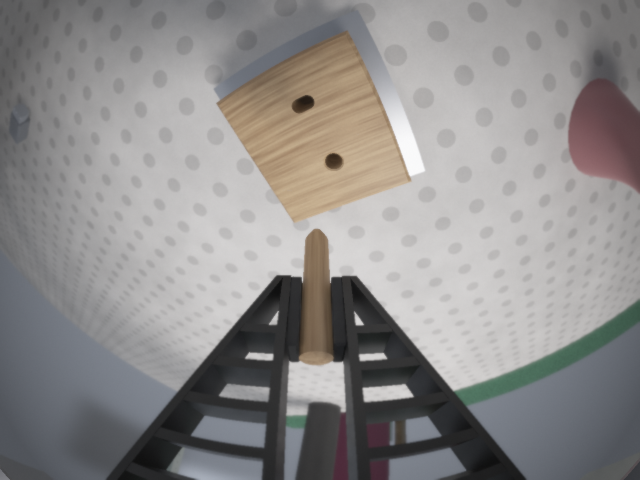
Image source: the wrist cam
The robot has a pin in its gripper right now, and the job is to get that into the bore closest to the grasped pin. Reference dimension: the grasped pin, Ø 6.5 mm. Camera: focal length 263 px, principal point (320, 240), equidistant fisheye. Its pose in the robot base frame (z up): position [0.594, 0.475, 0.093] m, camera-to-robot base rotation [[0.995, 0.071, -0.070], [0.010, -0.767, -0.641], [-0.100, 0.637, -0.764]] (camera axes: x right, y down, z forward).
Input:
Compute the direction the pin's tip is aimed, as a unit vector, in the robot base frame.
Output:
[-0.11, -0.02, -0.99]

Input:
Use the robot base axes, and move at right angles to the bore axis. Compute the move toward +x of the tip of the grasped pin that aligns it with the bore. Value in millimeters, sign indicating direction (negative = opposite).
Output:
2.4

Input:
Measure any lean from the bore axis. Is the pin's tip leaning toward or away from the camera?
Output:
It's leaning away from the camera.

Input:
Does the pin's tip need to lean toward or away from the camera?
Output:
It needs to lean toward the camera.

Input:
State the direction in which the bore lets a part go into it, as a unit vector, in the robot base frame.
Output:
[0.00, 0.00, -1.00]

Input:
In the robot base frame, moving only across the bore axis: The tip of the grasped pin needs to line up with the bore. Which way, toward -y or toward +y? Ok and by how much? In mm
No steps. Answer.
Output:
+y, 4.6 mm

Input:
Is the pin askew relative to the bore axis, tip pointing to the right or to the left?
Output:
Left

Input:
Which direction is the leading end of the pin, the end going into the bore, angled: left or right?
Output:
left

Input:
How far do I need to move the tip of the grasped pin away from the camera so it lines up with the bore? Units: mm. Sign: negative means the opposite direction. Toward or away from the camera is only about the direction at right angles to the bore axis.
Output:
-4.9

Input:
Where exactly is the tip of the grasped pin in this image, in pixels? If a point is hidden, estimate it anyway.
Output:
(316, 232)

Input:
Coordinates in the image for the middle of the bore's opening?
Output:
(333, 161)

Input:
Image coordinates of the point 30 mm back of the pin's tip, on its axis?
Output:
(316, 320)

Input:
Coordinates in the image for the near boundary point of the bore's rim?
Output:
(335, 153)

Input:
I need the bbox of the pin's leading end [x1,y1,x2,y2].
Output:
[311, 228, 322, 237]

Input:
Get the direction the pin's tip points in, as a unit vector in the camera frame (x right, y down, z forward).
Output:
[-0.01, -0.63, 0.78]

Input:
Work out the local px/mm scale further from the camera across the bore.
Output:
2.2

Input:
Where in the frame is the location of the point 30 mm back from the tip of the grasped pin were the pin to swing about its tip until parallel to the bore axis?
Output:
(301, 321)

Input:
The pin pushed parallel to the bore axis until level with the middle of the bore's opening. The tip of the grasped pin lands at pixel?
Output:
(327, 171)
